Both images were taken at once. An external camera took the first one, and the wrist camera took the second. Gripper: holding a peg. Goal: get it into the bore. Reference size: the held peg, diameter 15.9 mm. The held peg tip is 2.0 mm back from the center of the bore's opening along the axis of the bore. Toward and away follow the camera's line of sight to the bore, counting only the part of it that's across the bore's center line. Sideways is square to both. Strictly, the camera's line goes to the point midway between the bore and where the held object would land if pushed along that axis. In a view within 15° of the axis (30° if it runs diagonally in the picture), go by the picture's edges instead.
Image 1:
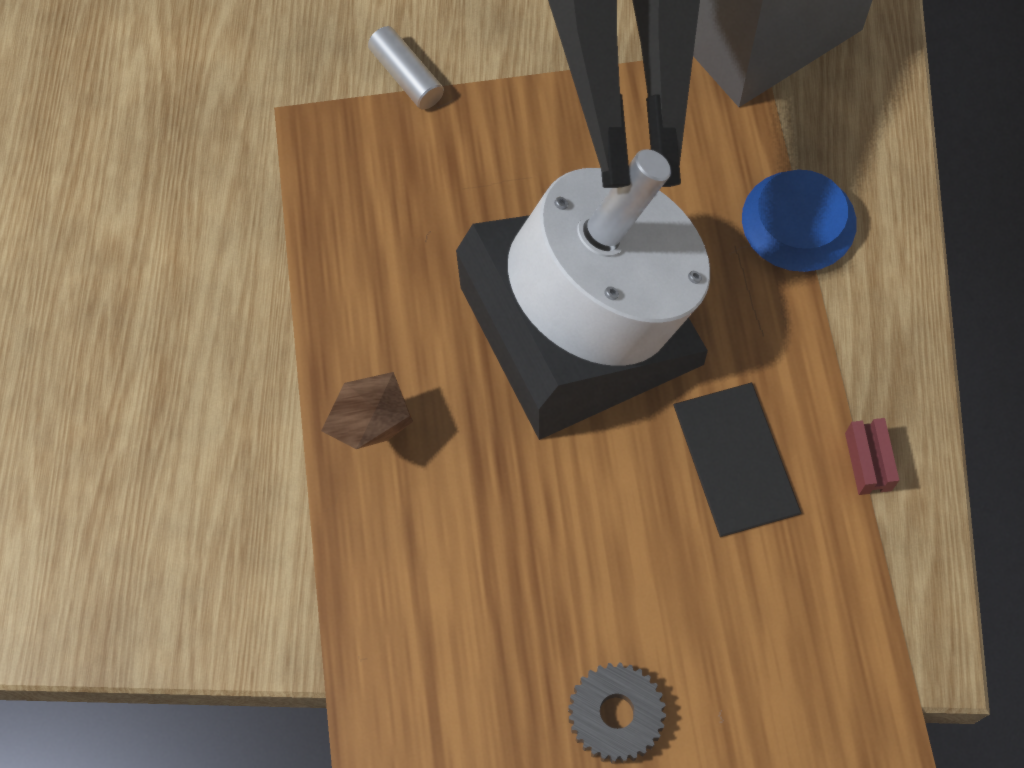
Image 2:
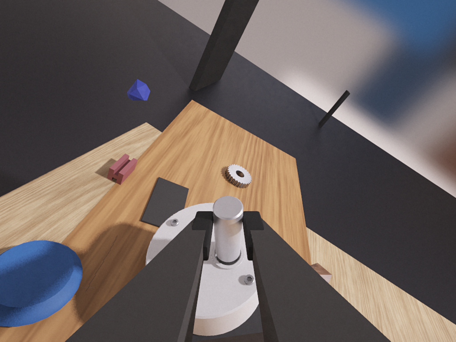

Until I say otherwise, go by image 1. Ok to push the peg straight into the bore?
Yes. It's lined up and straight, so push it straight in.
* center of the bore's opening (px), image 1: (601, 234)
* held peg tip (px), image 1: (603, 231)
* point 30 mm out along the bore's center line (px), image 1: (634, 190)
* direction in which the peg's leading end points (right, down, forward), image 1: [-0.40, 0.52, 0.75]
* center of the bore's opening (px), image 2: (227, 252)
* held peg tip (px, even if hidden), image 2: (227, 250)
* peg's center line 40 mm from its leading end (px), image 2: (228, 212)
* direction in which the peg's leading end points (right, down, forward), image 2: [0.00, 0.74, 0.67]
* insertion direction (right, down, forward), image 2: [0.00, 0.74, 0.67]
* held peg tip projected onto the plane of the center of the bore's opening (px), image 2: (227, 252)
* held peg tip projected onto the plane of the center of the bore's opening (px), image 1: (601, 234)
